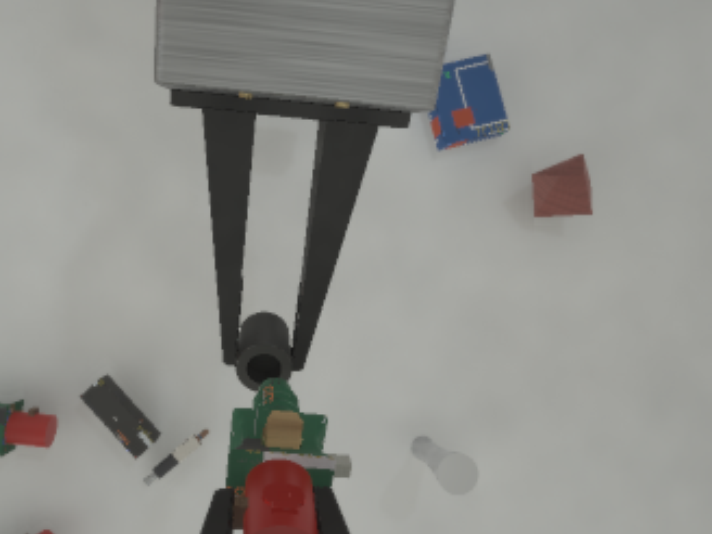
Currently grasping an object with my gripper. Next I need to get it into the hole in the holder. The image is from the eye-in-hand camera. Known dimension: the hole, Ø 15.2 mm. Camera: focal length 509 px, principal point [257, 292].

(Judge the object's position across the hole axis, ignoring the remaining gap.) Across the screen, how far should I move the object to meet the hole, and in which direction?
4.6 mm to the left
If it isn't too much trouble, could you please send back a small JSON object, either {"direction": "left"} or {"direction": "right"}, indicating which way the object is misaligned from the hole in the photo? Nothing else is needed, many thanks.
{"direction": "right"}
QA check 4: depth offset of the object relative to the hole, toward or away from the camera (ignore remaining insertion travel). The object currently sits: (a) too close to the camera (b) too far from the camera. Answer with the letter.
b
